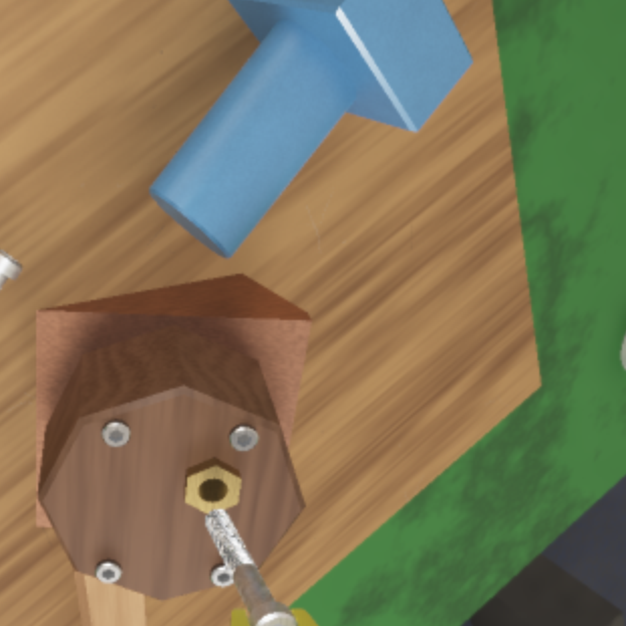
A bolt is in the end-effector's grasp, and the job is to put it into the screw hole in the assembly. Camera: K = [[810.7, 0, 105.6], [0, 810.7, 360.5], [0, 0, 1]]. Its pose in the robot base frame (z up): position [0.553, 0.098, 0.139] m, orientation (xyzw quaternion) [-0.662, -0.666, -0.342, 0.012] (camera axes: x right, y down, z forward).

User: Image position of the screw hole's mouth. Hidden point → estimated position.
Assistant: (213, 490)

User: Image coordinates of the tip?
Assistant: (216, 518)

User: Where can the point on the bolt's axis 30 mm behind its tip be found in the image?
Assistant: (256, 596)

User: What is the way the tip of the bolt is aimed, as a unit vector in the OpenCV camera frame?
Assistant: [-0.15, -0.35, 0.92]

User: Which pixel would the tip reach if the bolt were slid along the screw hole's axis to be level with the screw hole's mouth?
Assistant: (213, 502)

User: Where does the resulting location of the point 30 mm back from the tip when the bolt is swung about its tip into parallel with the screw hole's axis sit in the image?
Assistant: (233, 612)

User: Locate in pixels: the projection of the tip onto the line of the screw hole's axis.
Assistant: (216, 507)

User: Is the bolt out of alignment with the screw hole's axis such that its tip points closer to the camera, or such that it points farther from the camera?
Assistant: farther

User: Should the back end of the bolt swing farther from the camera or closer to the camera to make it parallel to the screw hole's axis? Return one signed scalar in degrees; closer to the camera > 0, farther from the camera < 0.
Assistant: -6

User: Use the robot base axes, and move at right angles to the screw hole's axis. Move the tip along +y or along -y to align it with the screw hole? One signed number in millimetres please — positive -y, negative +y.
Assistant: +0.7

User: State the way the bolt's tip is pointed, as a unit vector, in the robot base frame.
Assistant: [0.11, 0.34, -0.93]

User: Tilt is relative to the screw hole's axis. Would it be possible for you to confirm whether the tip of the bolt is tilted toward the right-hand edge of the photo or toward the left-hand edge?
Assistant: It is tilted toward the left-hand edge.

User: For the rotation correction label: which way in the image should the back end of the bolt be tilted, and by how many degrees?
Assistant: Left, 10°

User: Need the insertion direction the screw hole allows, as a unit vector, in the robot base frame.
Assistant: [-0.04, 0.47, -0.88]

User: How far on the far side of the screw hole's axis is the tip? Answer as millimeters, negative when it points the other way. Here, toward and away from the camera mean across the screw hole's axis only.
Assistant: +3.5

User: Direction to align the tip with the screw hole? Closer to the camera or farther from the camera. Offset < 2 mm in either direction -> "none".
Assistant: closer

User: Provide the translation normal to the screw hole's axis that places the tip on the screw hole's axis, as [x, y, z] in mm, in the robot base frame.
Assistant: [-3.4, -0.7, -0.2]
